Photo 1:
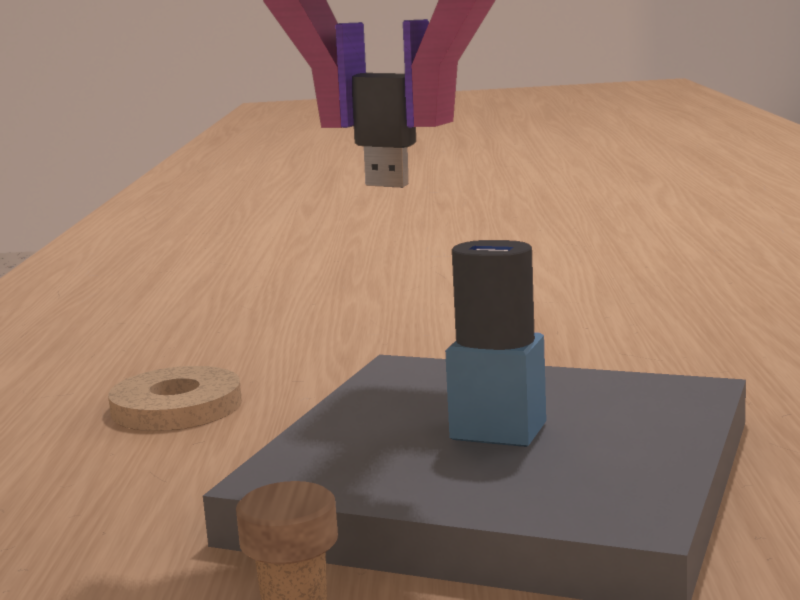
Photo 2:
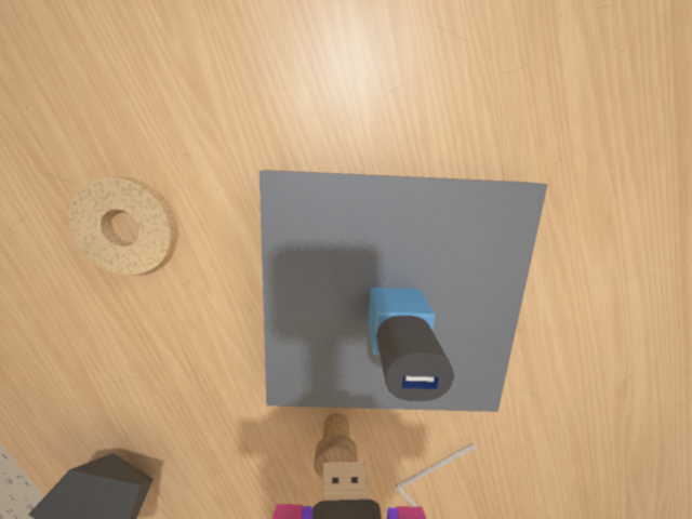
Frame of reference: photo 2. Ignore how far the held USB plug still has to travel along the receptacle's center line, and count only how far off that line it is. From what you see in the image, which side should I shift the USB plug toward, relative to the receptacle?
The right

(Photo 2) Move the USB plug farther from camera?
No

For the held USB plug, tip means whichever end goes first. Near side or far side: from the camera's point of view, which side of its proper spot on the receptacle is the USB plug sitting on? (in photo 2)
Far side

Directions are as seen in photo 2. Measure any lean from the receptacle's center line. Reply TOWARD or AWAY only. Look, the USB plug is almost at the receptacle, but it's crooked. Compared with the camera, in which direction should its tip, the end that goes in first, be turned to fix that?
AWAY
